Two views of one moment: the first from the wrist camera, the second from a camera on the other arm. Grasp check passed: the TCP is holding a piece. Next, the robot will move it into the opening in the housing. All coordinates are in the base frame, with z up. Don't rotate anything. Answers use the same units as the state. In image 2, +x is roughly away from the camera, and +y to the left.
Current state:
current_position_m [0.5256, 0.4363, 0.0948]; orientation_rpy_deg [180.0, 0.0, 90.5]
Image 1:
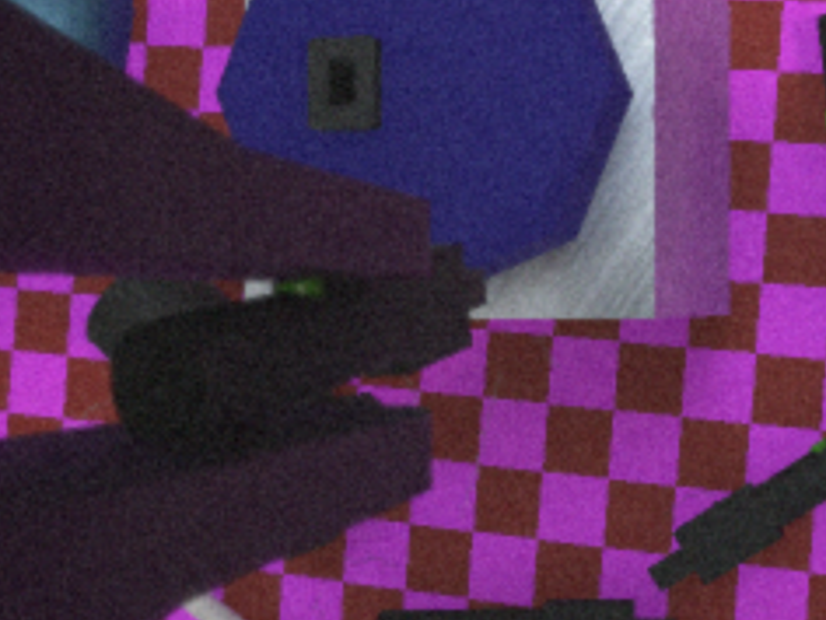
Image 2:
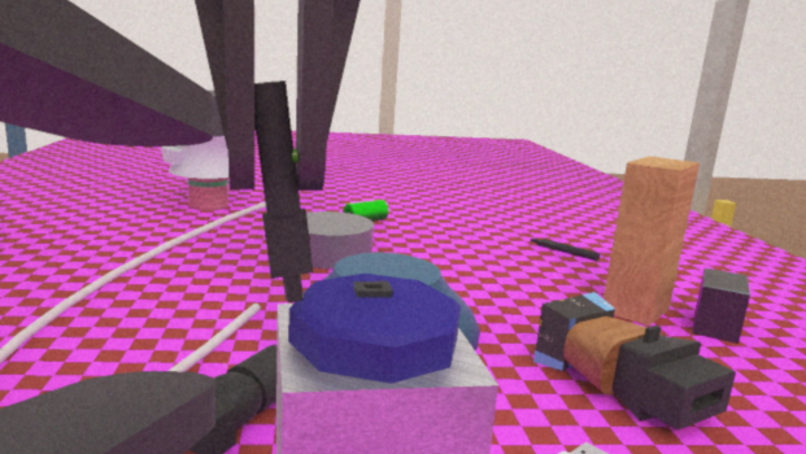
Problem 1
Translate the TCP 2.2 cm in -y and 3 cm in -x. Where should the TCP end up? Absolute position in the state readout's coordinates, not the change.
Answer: [0.4956, 0.4143, 0.0948]
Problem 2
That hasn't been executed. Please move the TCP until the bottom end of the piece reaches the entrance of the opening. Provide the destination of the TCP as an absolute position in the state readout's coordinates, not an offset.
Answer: [0.5406, 0.4160, 0.0920]
